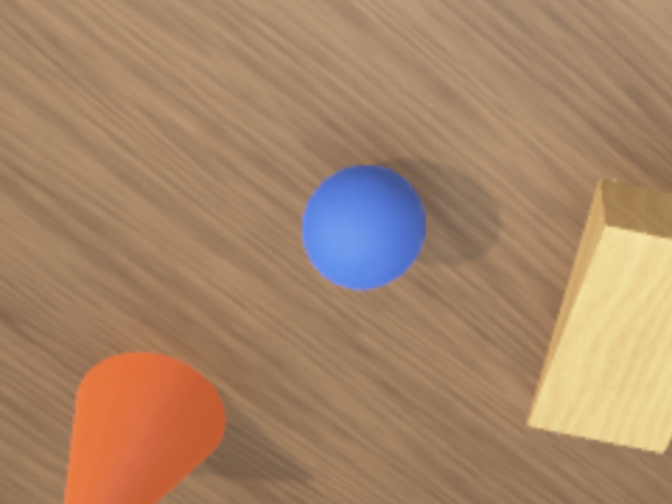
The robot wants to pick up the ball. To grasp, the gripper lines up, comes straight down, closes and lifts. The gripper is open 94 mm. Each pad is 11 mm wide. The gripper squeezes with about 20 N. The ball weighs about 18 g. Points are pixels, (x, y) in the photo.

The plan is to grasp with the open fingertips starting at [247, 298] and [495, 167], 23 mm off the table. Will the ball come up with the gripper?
Yes.
